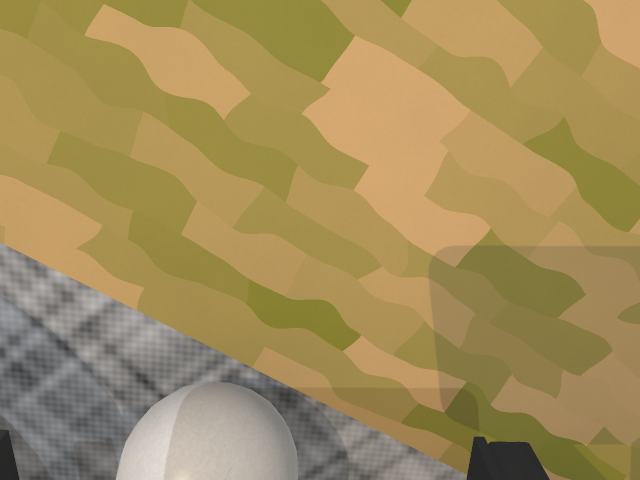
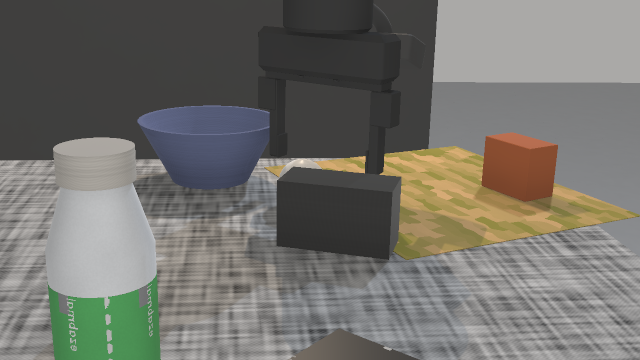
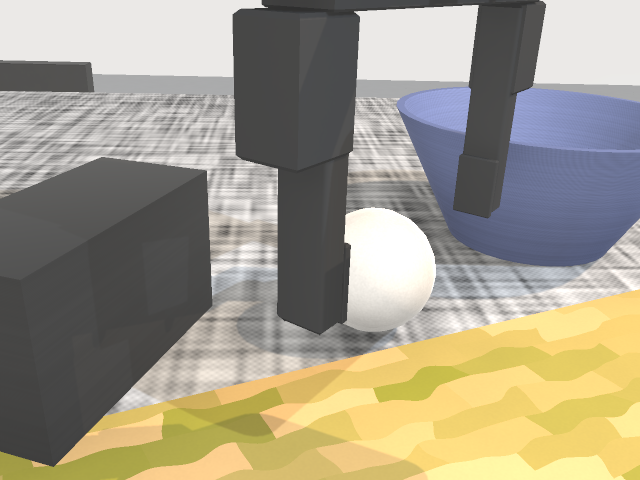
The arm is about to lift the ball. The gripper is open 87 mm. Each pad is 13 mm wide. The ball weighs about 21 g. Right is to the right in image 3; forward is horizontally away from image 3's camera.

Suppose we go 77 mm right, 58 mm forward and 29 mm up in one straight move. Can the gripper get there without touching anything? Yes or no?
No
